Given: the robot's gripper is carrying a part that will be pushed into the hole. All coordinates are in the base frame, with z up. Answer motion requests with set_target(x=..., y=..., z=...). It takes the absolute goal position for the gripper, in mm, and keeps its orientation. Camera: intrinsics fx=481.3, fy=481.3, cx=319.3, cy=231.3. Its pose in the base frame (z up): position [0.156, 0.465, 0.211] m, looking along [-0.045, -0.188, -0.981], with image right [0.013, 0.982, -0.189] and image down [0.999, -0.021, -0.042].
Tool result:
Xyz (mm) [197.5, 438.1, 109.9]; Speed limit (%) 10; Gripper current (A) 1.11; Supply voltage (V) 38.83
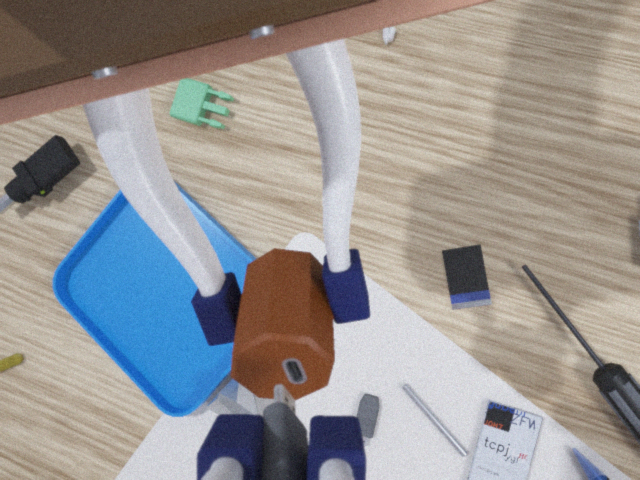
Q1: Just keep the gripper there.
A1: set_target(x=197.5, y=438.1, z=109.9)

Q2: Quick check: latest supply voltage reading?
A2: 38.83 V
